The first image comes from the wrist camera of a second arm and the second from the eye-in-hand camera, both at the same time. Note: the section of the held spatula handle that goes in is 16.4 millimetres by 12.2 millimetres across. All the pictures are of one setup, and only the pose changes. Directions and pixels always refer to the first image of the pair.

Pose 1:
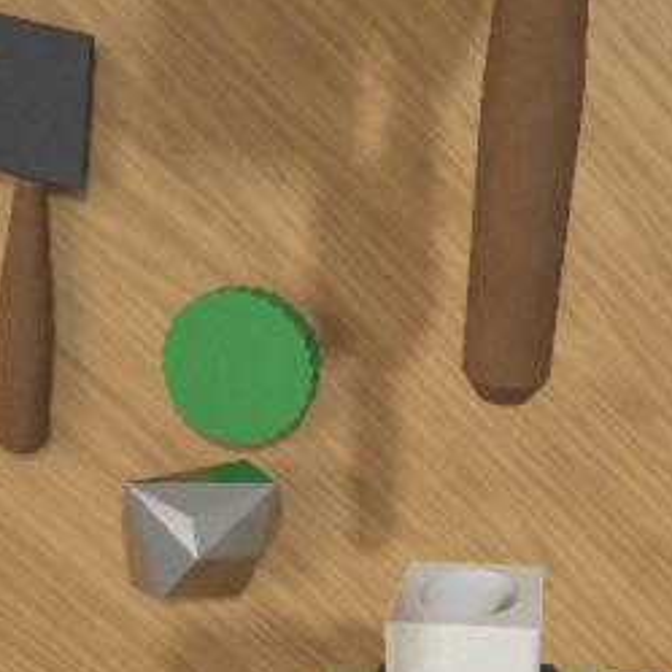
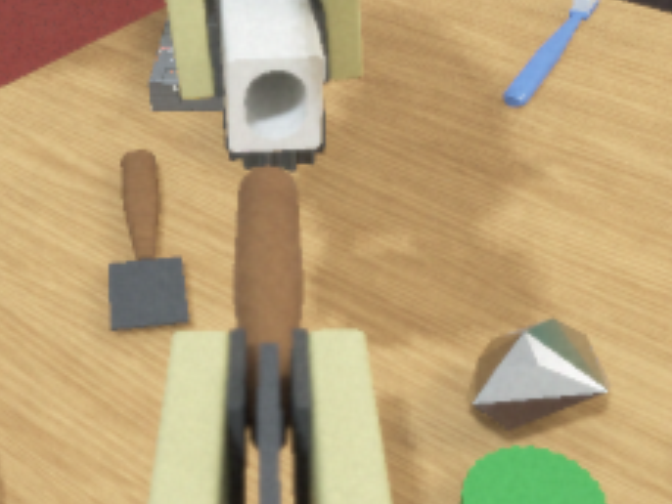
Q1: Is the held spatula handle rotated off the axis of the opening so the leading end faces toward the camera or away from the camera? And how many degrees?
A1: away, 14 deg

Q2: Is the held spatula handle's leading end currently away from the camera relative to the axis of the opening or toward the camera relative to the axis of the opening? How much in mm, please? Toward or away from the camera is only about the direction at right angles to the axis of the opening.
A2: away, 3 mm

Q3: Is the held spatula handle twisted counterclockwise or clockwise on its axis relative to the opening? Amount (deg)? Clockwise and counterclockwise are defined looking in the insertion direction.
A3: 0 deg

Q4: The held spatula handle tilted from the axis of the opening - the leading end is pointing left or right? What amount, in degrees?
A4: left, 4 deg

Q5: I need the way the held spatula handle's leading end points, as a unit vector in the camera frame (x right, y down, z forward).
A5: [-0.07, 0.85, 0.53]

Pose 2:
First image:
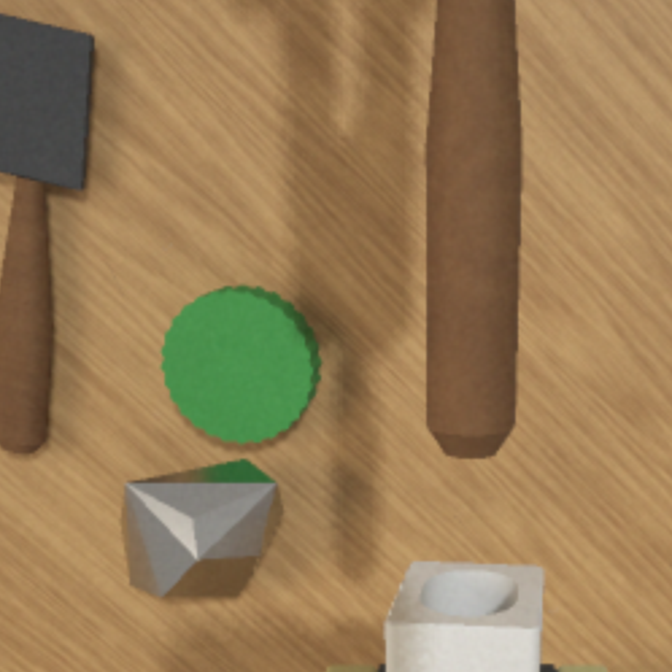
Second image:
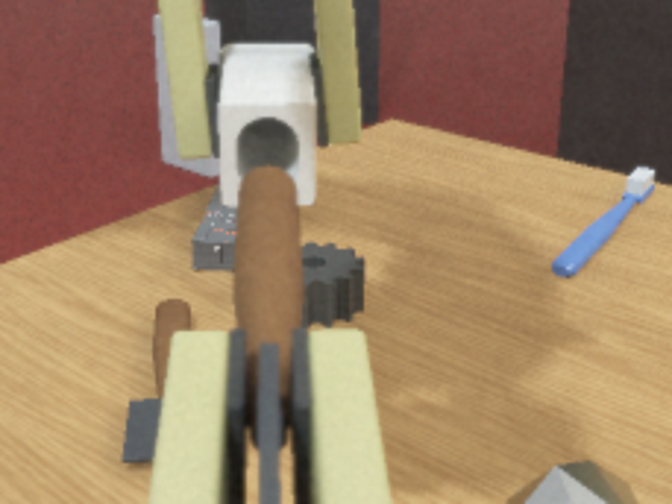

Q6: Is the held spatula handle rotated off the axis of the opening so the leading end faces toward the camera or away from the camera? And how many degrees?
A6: 0 deg

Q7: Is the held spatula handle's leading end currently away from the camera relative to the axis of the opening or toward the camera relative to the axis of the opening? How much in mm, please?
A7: 0 mm

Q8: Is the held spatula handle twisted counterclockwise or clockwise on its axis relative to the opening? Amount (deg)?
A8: 0 deg

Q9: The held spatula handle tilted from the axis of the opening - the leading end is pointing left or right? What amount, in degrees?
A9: 0 deg

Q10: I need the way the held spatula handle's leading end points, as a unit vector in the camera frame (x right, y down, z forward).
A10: [-0.01, 0.95, 0.31]

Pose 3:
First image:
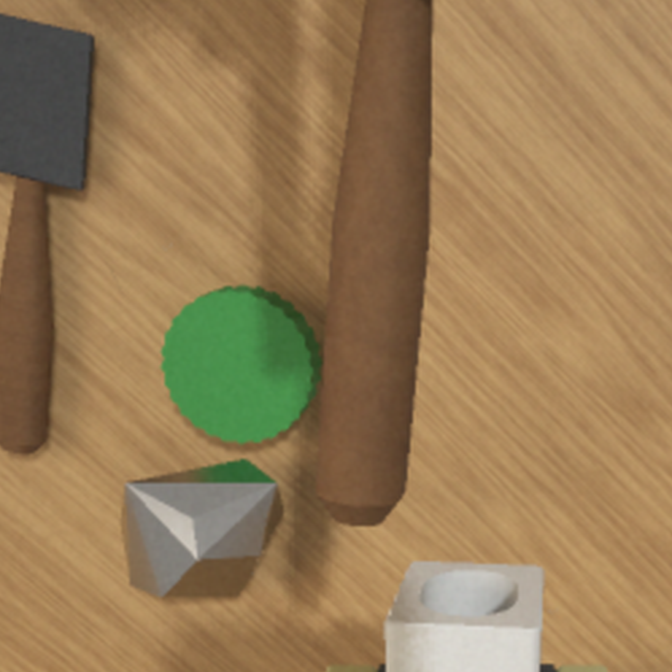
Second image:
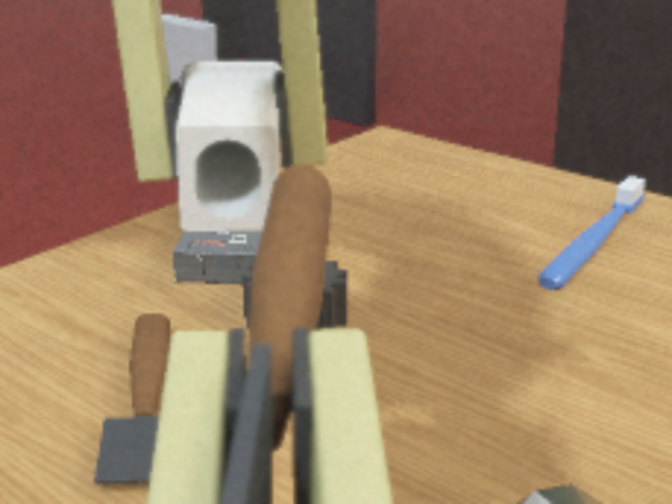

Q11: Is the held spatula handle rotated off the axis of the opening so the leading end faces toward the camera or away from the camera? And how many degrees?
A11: away, 1 deg

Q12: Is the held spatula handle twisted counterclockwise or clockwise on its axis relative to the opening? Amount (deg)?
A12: 0 deg

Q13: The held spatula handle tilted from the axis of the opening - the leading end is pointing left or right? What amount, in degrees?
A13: left, 6 deg

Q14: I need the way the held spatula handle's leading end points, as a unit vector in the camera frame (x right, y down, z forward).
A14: [-0.11, 0.94, 0.31]

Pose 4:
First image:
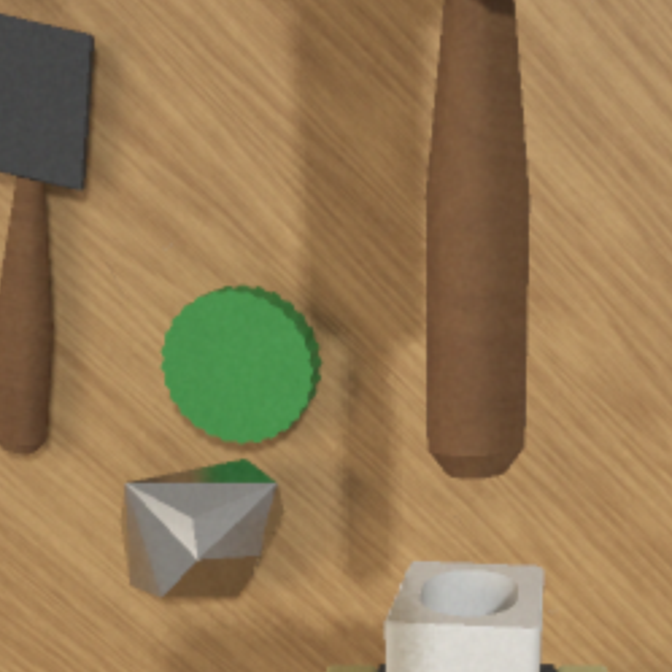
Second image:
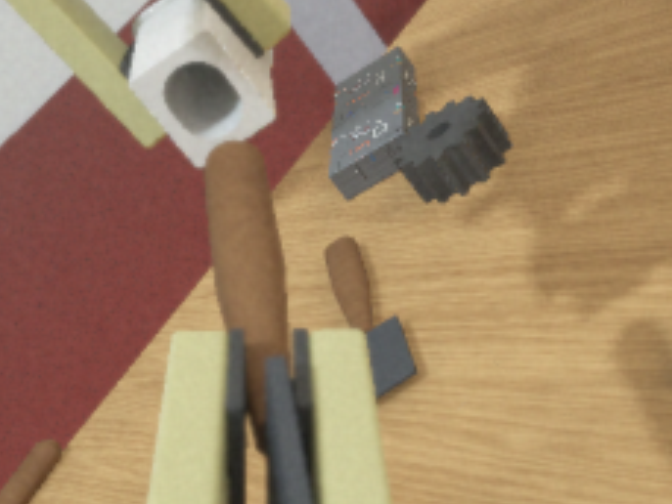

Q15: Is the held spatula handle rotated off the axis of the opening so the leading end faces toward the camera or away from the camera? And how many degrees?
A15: toward, 4 deg

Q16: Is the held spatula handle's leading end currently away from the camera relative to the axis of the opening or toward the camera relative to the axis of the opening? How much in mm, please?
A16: away, 10 mm

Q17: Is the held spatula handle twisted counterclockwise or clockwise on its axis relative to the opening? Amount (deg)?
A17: clockwise, 35 deg

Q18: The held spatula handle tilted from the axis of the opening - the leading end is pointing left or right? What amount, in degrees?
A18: 0 deg

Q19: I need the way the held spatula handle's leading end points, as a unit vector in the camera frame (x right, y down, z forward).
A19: [0.00, 0.97, 0.24]

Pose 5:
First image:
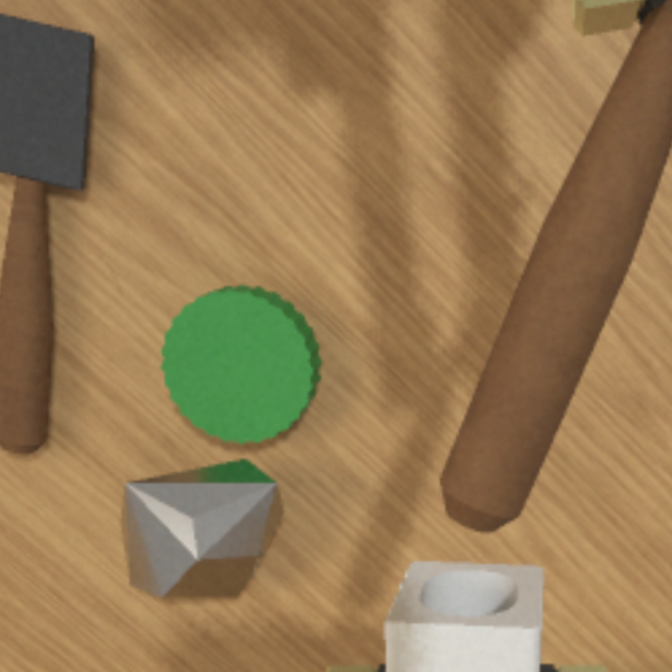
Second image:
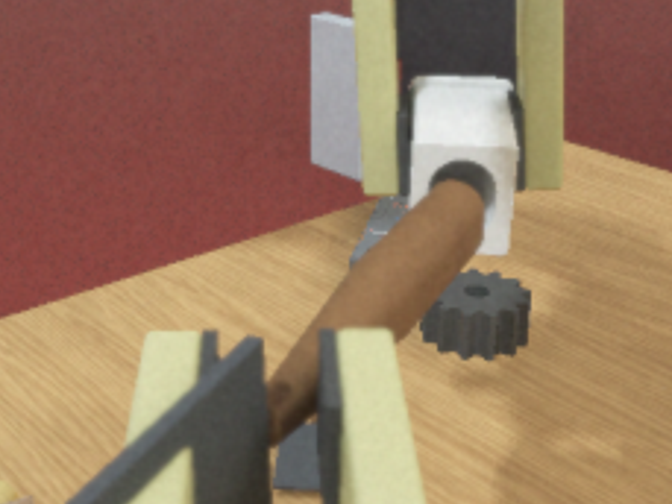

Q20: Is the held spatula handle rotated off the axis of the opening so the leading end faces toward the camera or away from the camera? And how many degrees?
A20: away, 2 deg

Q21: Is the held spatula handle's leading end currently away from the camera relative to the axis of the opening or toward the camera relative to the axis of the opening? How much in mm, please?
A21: toward, 3 mm

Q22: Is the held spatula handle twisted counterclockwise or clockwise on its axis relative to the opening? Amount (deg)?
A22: counterclockwise, 3 deg

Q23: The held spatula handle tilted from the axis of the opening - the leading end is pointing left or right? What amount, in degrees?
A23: left, 21 deg

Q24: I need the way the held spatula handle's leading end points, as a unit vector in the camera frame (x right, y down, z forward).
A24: [-0.37, 0.87, 0.32]

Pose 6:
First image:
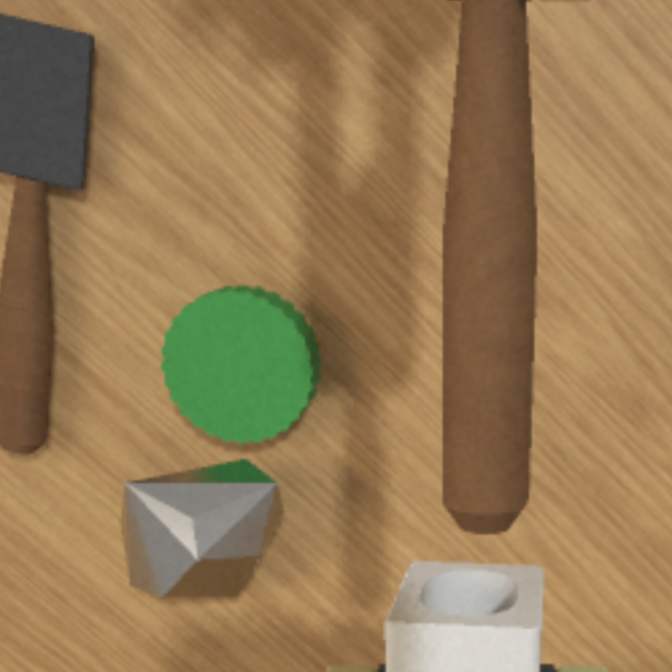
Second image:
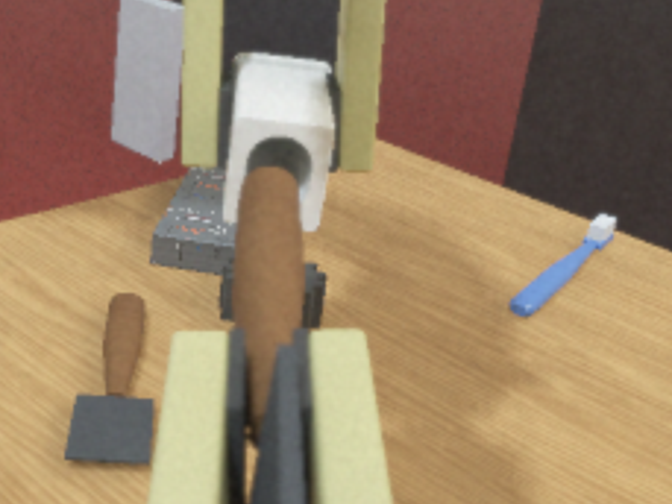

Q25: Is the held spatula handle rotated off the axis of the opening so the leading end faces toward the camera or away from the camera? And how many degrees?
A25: 0 deg

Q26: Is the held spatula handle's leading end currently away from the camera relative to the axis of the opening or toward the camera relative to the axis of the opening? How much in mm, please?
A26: 0 mm

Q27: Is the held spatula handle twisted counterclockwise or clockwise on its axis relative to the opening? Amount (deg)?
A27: clockwise, 1 deg

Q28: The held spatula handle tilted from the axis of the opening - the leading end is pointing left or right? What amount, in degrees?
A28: 0 deg

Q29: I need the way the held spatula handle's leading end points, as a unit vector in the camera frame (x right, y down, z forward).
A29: [-0.01, 0.95, 0.32]
